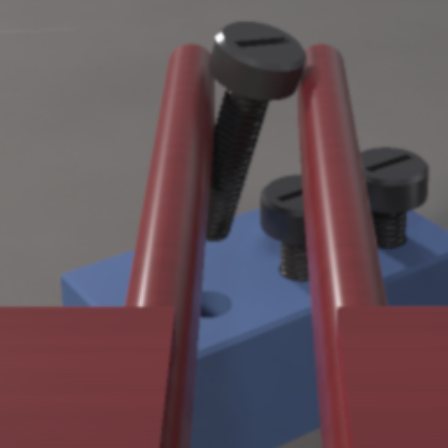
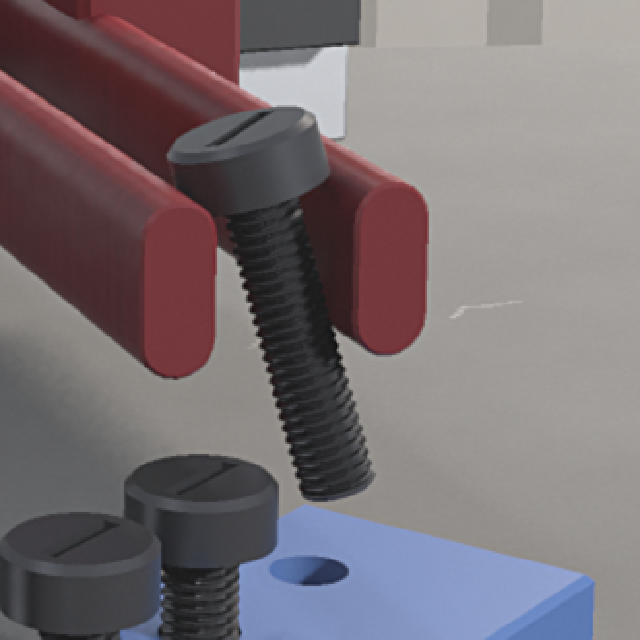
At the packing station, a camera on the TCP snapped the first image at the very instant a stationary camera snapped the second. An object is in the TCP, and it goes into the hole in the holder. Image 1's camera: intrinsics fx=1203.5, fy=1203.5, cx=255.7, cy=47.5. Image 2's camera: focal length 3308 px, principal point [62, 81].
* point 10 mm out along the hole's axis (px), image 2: [311, 448]
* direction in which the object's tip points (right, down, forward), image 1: [-0.25, 0.86, 0.45]
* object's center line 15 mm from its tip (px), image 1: [235, 135]
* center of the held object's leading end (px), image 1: [207, 228]
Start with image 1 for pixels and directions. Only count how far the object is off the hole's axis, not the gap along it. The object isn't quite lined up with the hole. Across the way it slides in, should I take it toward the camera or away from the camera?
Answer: toward
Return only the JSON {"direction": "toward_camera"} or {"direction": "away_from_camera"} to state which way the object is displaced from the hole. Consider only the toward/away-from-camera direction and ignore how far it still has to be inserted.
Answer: {"direction": "away_from_camera"}
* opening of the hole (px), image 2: [308, 570]
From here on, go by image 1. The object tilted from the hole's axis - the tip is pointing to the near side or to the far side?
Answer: far side
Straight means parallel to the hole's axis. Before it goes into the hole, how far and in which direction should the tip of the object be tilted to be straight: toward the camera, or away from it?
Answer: 7° toward the camera
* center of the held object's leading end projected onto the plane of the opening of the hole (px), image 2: [336, 592]
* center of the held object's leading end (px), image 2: [338, 487]
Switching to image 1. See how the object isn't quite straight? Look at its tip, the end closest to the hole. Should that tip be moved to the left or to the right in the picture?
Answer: Right
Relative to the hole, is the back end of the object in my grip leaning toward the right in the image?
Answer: Yes
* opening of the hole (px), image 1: [208, 304]
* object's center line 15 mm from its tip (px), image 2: [287, 303]
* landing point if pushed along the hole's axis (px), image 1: [208, 284]
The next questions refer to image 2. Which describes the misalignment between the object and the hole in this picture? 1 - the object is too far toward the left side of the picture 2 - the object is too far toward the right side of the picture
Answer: 2
